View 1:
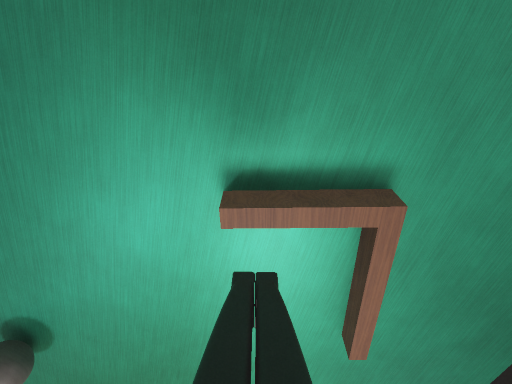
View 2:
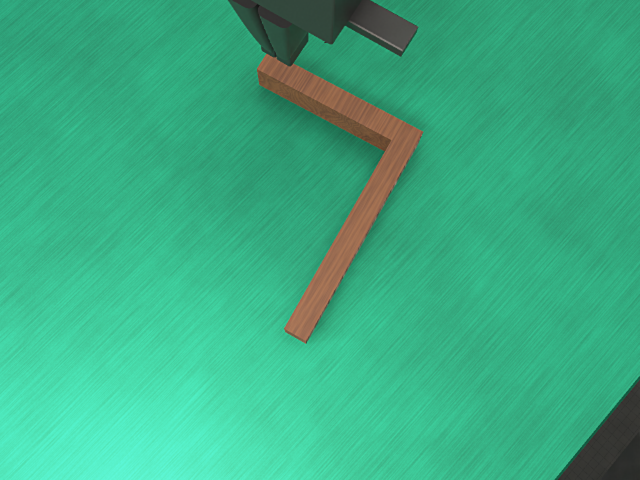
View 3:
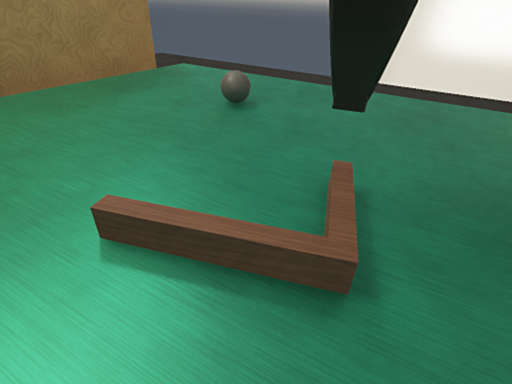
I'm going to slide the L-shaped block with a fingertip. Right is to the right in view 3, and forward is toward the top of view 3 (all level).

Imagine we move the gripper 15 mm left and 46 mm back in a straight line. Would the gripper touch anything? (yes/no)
no
